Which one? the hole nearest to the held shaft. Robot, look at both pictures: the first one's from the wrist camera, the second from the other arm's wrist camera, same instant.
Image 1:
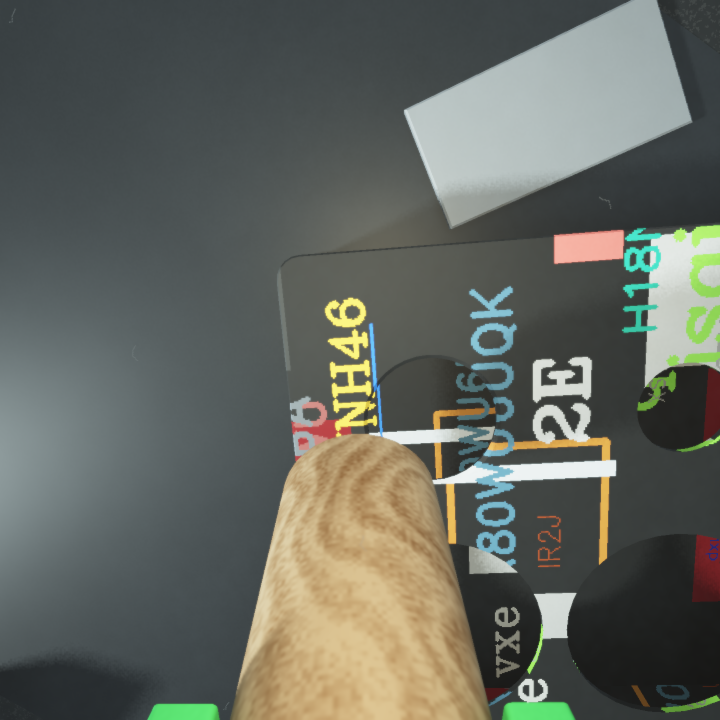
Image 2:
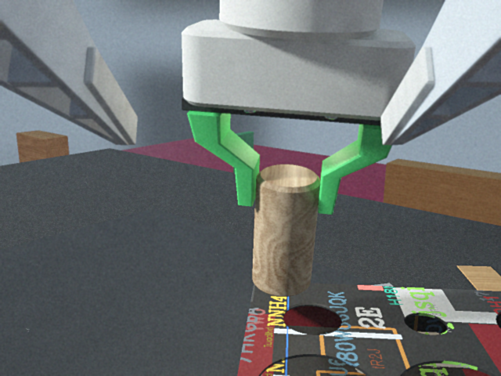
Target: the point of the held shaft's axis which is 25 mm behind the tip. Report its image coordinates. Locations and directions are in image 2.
[284, 240]
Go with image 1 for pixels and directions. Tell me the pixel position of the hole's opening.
[431, 421]
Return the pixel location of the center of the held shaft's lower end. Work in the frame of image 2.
[281, 281]
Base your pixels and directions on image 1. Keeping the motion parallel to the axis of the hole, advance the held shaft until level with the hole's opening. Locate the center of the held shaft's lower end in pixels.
[363, 448]
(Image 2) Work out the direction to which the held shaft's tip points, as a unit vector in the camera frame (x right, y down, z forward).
[-0.04, 0.91, 0.42]
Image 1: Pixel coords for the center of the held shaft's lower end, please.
[359, 494]
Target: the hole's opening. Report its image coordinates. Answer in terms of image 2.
[312, 317]
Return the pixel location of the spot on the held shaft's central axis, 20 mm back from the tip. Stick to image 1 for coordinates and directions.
[359, 567]
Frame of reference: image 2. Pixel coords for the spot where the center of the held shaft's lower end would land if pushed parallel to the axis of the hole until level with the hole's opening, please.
[280, 322]
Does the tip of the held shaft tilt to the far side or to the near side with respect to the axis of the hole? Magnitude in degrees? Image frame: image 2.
far side, 10°
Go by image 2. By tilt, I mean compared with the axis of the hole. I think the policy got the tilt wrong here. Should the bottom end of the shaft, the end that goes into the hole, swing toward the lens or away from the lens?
toward
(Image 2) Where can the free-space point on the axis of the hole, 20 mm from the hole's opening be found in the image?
[313, 285]
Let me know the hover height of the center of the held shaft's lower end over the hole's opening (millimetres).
24.6 mm
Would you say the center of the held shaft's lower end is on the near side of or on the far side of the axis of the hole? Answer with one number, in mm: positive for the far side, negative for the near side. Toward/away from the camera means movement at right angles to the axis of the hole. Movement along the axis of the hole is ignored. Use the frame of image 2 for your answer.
-6.7
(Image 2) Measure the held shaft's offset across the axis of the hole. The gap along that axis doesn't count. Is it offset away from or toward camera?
Toward
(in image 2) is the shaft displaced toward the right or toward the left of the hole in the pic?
toward the left
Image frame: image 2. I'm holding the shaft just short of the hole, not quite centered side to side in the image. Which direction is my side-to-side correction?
Rightward.
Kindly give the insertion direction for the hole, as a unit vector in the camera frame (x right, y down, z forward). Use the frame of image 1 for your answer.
[0.05, -0.20, 0.98]
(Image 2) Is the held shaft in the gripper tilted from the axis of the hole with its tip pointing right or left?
left
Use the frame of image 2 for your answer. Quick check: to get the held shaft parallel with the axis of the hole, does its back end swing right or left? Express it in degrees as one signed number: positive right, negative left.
-2
